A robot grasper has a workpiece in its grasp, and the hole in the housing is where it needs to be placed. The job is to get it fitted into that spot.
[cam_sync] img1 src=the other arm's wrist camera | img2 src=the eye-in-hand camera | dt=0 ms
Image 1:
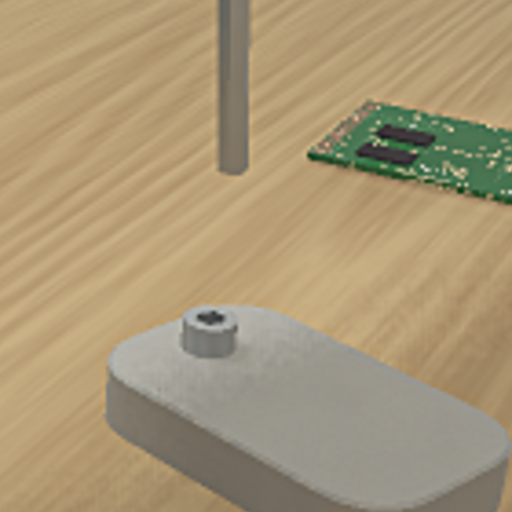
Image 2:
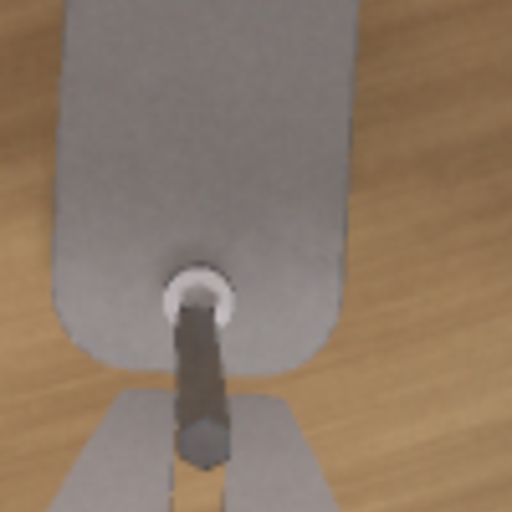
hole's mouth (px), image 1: (210, 318)
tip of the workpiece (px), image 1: (233, 171)
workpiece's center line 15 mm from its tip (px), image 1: (233, 79)
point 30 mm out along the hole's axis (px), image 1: (226, 149)
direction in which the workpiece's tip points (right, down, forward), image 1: [0.03, 0.88, 0.47]
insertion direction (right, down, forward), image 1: [-0.05, 0.87, 0.50]
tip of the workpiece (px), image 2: (194, 325)
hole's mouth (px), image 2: (198, 302)
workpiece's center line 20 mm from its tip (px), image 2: (199, 375)
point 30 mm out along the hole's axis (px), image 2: (194, 345)
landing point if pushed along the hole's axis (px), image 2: (198, 289)
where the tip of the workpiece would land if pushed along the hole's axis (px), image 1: (218, 321)
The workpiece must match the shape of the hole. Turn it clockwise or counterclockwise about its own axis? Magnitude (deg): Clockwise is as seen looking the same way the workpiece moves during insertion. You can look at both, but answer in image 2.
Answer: Unclear from this view: somewhere between 19° clockwise and 12° counterclockwise. I'd look again from closer, or from another side.
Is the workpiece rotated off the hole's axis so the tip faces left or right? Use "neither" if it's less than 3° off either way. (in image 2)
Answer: neither
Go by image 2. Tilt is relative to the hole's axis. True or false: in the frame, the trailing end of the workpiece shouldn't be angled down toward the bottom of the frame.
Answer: True
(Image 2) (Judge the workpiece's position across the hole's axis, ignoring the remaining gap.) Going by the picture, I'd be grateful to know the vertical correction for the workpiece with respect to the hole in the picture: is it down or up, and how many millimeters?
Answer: Down, 1.7 mm
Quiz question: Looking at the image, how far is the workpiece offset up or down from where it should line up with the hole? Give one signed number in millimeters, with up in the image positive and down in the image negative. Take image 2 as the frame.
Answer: +1.7 mm
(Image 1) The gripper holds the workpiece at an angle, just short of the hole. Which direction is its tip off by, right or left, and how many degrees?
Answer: Right, 5 degrees
